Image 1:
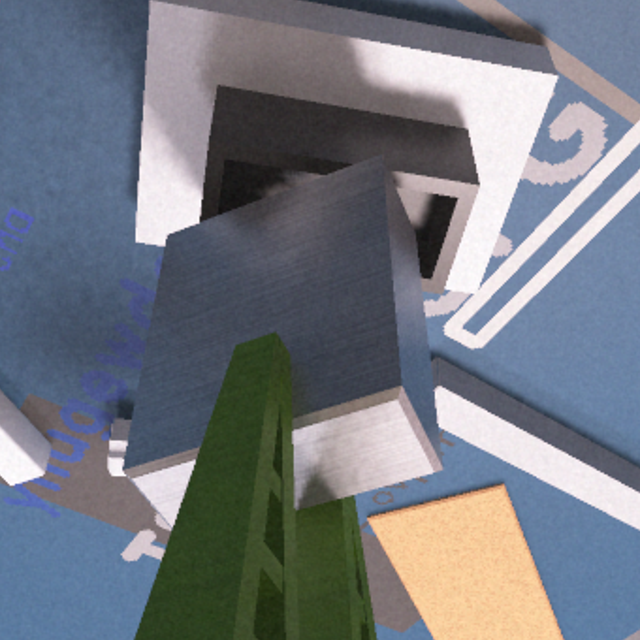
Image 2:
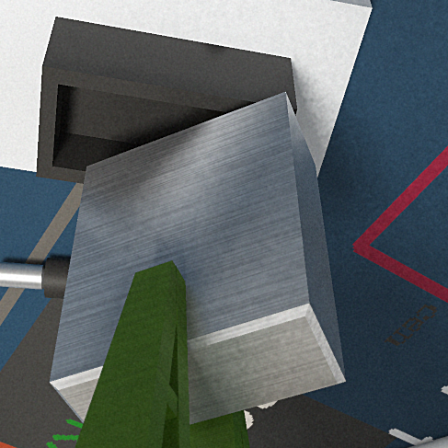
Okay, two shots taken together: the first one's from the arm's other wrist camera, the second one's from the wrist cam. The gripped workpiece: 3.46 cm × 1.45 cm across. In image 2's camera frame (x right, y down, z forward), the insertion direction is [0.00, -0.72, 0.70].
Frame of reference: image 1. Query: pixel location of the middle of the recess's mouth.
[333, 222]

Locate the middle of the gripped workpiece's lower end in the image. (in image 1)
[291, 230]

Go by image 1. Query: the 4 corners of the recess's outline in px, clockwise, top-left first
[224, 158], [458, 197], [431, 279], [213, 245]

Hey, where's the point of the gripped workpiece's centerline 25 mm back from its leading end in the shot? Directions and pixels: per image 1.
[287, 337]

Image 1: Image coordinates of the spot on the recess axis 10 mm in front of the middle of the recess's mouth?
[334, 260]

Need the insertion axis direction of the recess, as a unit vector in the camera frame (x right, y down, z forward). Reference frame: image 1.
[0.00, -0.72, 0.70]

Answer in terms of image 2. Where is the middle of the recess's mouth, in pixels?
[162, 144]

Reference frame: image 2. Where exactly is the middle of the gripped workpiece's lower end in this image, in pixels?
[201, 162]

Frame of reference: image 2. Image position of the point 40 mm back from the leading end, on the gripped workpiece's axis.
[198, 332]

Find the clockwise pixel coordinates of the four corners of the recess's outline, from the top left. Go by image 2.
[58, 84], [277, 120], [256, 198], [52, 166]

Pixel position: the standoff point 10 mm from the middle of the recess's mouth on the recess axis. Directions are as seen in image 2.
[160, 178]

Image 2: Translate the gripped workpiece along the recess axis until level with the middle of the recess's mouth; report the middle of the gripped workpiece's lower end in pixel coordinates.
[201, 149]

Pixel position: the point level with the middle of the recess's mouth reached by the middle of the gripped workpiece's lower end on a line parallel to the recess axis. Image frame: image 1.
[291, 216]

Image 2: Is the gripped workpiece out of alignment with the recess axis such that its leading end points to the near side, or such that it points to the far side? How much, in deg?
0.0 deg

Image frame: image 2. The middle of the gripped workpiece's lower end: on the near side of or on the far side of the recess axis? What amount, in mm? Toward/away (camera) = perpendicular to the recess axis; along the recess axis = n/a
far side, 0.7 mm

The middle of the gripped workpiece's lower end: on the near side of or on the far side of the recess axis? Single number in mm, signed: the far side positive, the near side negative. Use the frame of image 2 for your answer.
0.7

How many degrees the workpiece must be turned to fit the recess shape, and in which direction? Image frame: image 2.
33.6° clockwise

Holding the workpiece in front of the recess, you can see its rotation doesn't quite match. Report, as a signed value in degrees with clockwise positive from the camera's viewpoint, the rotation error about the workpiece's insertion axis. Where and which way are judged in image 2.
-33.6 degrees

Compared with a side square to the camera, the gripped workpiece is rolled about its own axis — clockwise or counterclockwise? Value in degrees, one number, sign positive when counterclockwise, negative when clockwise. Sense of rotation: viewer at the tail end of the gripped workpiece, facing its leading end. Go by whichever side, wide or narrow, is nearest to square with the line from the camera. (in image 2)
24.3

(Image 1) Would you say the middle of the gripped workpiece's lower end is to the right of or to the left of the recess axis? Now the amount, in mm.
left, 6.4 mm
